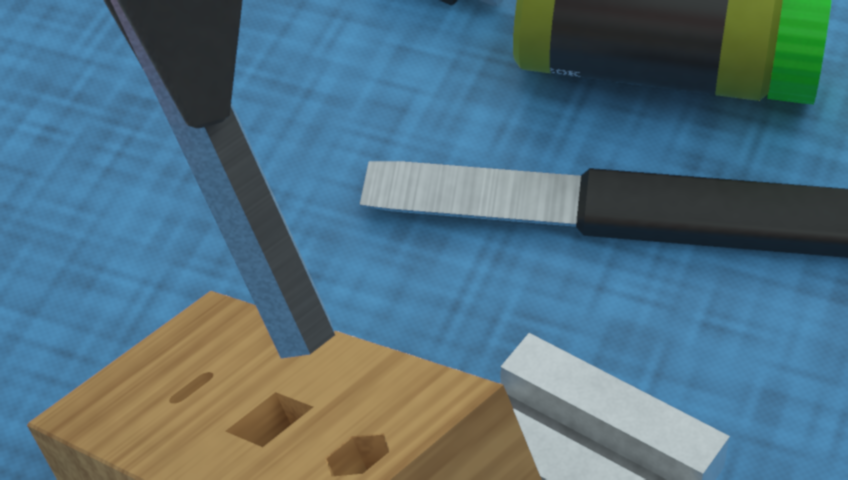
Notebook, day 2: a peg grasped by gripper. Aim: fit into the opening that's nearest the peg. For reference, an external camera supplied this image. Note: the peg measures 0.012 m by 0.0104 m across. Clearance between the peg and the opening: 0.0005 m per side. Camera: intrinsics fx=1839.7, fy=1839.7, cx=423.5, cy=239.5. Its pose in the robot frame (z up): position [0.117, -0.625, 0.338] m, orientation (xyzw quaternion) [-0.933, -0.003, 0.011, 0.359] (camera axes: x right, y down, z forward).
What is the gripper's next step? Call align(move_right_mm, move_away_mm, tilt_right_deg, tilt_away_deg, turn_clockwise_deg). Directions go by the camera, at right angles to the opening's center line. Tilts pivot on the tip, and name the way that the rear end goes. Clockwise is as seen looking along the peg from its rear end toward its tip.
align(-0.3, 0.3, 0, -1, 0)
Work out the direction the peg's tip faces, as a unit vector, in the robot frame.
[0.34, -0.32, -0.88]
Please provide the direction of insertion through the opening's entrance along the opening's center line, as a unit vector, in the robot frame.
[0.33, -0.32, -0.89]
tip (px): x=306, y=339
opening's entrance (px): x=357, y=454
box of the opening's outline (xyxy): [326, 434, 388, 475]
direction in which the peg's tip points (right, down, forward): [0.35, 0.83, 0.43]
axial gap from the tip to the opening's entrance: 26.1 mm
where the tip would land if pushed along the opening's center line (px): x=358, y=454
